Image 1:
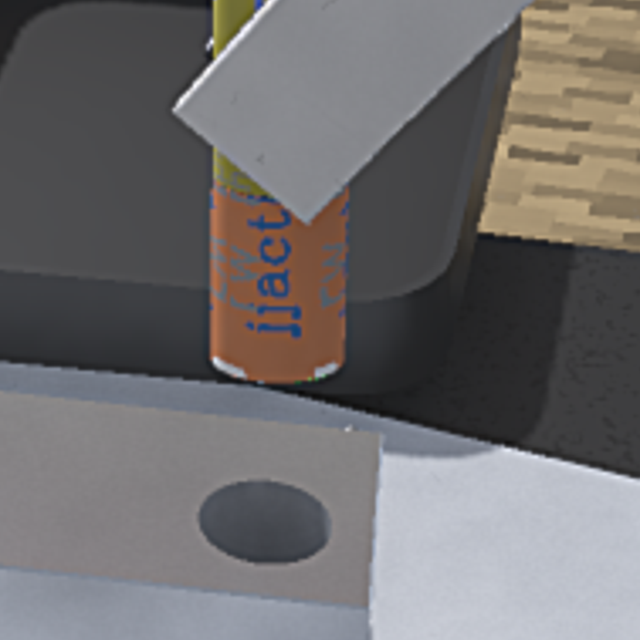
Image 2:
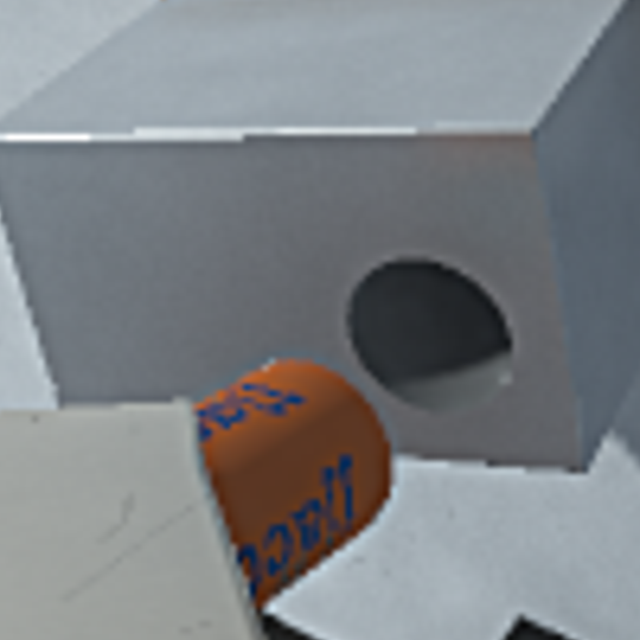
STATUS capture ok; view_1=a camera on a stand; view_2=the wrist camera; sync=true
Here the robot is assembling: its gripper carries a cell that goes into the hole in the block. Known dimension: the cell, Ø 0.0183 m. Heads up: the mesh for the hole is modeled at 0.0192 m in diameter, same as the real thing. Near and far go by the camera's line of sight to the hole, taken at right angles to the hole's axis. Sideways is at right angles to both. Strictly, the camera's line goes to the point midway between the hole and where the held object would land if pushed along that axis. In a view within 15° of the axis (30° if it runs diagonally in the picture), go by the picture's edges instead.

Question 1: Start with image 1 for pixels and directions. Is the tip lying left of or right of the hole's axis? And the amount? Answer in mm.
left, 0.9 mm
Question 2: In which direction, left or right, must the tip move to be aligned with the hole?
right
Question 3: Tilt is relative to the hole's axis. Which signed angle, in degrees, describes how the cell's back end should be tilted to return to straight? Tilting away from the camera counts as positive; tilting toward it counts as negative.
-13°
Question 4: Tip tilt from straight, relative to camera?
13° toward the camera.
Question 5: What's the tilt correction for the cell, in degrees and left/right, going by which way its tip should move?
5° left
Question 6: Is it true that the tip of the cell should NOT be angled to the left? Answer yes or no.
no
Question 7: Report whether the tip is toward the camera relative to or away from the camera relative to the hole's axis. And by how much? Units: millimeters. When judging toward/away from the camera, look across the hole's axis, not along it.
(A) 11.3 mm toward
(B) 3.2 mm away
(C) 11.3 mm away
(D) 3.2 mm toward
B
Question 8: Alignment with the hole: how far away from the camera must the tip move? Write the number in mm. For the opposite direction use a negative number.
-3.2
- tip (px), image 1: (277, 358)
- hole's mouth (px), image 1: (265, 521)
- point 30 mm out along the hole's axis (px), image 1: (285, 351)
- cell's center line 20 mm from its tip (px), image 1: (280, 222)
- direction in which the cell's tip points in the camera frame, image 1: [0.01, 0.88, 0.47]
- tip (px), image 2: (311, 450)
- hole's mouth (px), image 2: (428, 337)
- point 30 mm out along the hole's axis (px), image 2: (309, 501)
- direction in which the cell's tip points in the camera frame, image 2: [0.67, -0.23, 0.70]
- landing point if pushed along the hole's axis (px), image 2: (415, 311)
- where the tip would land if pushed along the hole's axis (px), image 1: (260, 507)
